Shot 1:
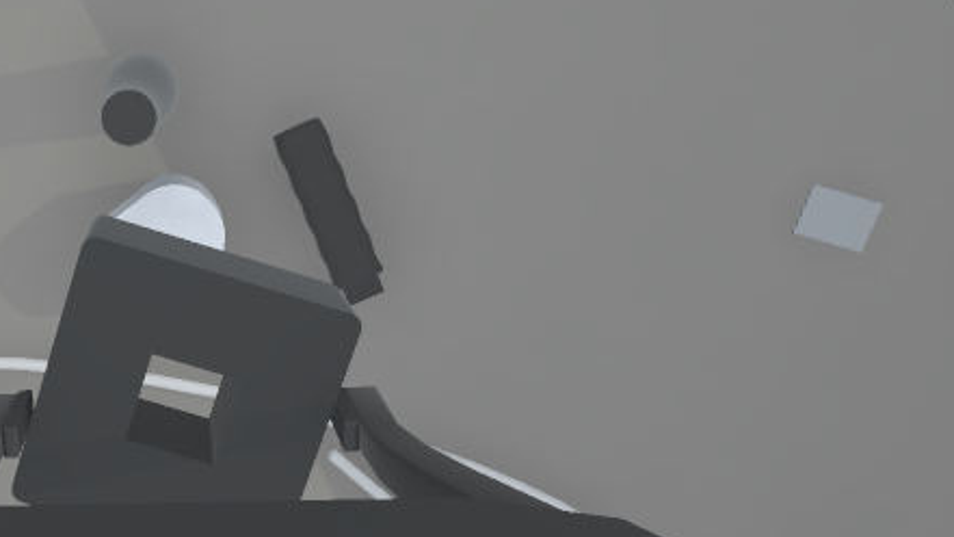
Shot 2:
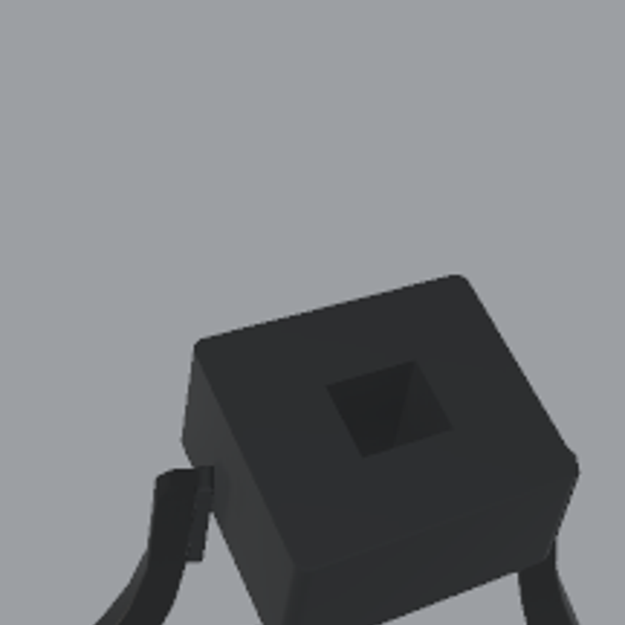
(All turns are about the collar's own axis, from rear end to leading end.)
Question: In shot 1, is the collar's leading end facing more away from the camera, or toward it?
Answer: Away
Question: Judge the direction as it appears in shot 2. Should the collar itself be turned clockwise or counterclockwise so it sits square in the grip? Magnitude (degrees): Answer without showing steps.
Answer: Clockwise, 18.3 deg
